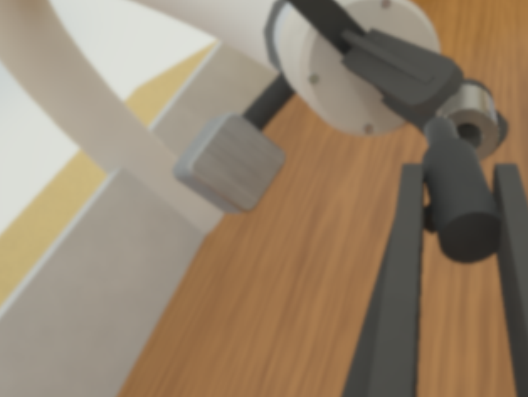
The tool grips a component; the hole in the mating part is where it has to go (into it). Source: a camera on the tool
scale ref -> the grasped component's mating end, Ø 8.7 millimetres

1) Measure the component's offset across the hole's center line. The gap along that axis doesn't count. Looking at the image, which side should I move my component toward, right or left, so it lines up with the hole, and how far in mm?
Right, 8 mm
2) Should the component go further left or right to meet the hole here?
right
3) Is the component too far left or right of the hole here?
left
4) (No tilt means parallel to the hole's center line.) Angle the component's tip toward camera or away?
away
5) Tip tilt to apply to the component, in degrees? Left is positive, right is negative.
-10°
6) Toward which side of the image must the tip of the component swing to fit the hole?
Right
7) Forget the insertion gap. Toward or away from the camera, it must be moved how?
Away from the camera
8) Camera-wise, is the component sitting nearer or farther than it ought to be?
nearer
